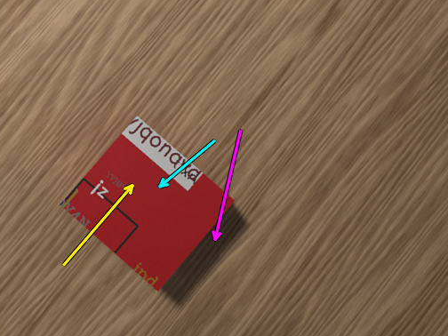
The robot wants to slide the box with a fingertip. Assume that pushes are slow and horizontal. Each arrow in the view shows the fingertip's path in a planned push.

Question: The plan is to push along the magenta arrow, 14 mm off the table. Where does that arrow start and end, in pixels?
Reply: From (240, 130) to (215, 239)

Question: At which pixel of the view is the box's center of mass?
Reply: (148, 198)

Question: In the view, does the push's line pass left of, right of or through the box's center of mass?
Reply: Right of it

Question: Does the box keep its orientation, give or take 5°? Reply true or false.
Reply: false
